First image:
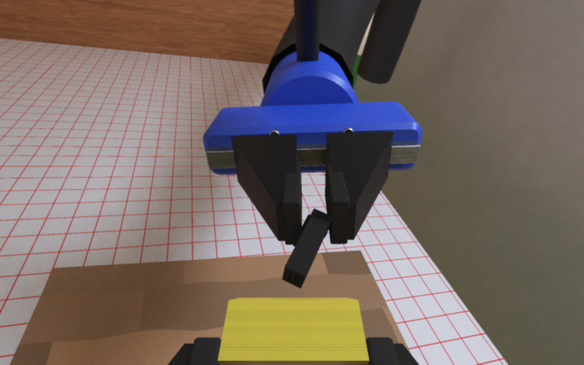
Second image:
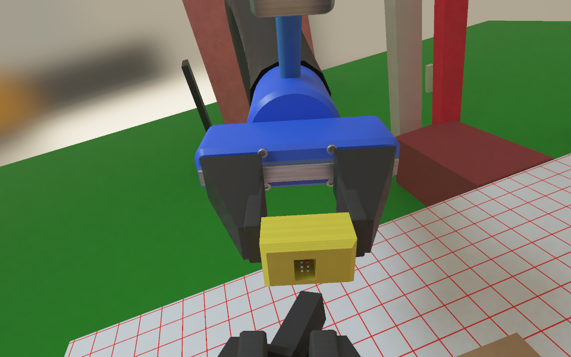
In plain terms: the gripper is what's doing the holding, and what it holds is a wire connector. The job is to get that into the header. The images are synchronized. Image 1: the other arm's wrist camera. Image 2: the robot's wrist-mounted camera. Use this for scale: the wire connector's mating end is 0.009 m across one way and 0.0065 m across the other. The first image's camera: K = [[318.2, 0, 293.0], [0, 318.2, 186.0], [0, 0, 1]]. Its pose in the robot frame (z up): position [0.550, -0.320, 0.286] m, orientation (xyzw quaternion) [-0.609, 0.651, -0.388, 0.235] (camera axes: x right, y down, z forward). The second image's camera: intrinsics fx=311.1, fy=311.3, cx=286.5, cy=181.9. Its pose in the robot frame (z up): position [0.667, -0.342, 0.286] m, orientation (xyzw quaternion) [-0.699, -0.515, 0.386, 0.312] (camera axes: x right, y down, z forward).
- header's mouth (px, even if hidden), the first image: x=298, y=316
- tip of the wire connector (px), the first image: x=292, y=278
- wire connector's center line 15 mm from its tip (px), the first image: x=311, y=239
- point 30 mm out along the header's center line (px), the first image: x=297, y=234
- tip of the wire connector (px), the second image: x=313, y=304
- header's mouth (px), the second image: x=305, y=270
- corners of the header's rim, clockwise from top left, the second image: x=293, y=260, x=315, y=258, x=316, y=279, x=295, y=280
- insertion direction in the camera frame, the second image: [-0.02, -0.51, 0.86]
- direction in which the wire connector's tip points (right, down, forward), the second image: [0.40, -0.34, 0.85]
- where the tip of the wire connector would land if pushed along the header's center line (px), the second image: x=310, y=271
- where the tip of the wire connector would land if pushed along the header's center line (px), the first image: x=292, y=318
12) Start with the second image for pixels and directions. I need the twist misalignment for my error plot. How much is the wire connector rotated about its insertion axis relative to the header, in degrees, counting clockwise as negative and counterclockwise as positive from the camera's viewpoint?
10°
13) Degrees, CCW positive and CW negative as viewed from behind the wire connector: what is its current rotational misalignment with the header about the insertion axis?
10°
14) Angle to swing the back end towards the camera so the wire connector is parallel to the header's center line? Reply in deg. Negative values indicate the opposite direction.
-12
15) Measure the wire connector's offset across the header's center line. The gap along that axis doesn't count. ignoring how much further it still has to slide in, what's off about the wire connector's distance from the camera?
it's too far
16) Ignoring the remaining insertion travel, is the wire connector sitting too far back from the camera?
Yes.
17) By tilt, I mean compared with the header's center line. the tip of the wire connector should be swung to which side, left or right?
left
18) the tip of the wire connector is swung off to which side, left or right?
right
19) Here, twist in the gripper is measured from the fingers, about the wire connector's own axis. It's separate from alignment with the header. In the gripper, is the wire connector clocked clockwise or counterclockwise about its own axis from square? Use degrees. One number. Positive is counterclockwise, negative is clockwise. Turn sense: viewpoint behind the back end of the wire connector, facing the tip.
10
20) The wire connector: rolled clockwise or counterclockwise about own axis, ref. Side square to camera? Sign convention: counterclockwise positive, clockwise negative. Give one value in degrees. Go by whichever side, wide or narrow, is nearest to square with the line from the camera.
29
